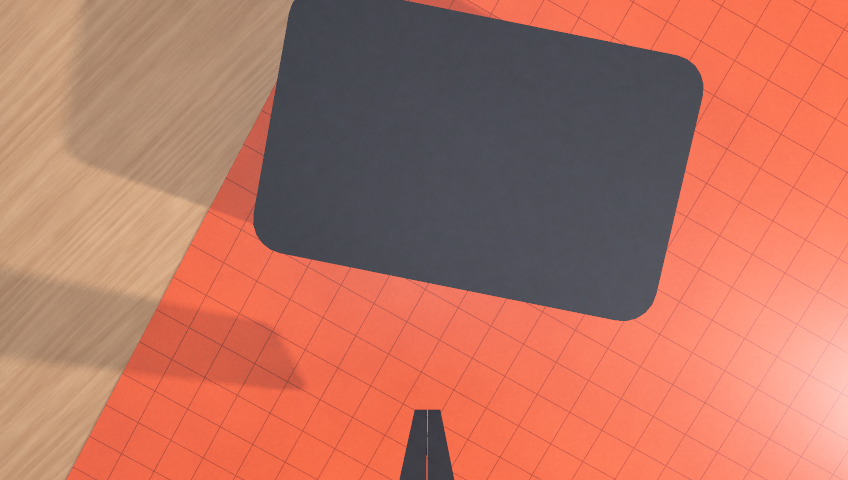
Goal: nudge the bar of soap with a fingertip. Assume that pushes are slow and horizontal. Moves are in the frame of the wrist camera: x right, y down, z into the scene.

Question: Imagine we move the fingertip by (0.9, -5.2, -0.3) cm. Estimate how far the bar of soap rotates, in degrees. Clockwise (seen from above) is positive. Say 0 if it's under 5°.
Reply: 0

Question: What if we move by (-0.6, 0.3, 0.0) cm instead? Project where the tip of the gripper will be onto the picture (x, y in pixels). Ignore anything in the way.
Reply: (402, 445)
